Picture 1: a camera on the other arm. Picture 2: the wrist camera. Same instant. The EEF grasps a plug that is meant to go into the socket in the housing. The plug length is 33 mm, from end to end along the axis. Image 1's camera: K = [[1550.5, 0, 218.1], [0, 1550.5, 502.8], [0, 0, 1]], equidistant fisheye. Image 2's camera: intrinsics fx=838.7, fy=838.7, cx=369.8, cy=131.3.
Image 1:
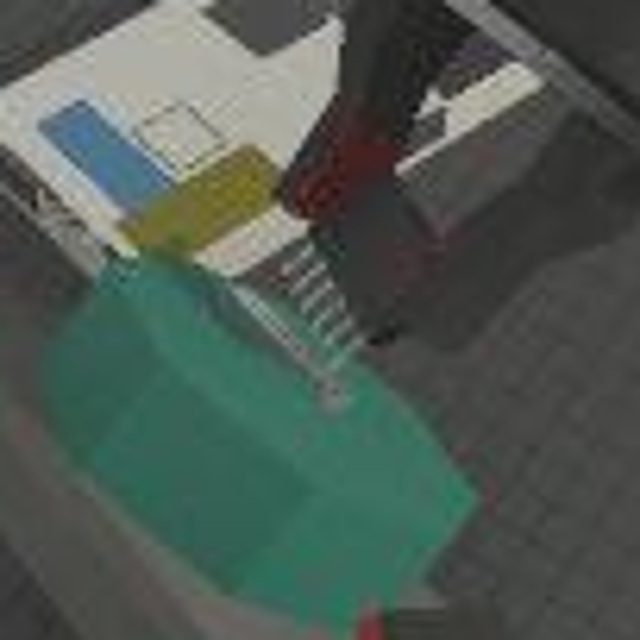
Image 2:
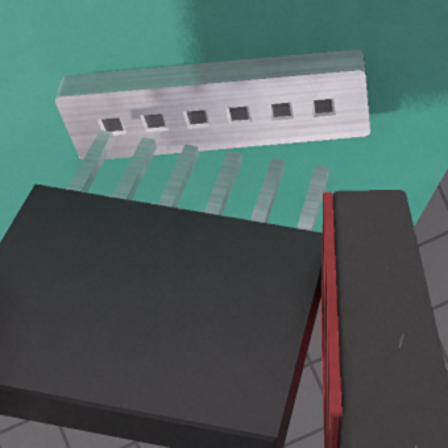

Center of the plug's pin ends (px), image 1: x=307, y=319
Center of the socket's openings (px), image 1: x=290, y=340
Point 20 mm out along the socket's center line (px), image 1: x=346, y=267
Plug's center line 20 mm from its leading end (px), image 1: x=376, y=260
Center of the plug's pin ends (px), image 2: x=213, y=153
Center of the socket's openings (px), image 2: x=217, y=117
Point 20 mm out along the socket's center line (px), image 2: x=205, y=250
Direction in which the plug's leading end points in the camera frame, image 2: [0.17, -0.70, 0.69]
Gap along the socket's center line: 6 mm
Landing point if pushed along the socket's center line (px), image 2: x=216, y=117
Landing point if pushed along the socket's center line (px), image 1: x=291, y=340
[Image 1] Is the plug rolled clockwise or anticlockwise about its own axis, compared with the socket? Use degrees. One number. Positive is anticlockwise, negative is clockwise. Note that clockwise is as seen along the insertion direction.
-7
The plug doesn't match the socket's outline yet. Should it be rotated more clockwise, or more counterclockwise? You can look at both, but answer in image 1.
It should be rotated more counterclockwise.
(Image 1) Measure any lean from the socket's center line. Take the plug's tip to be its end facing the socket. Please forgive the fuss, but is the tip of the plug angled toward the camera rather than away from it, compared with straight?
No
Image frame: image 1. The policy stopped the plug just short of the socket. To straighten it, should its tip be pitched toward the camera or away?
Its tip should be pitched toward the camera.
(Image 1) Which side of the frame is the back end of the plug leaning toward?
Right
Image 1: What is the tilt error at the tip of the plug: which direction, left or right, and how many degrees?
Left, 12°
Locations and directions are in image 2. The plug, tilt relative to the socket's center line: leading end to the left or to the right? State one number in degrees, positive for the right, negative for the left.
13
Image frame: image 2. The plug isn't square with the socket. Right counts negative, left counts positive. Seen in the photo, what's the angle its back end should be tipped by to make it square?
-13°
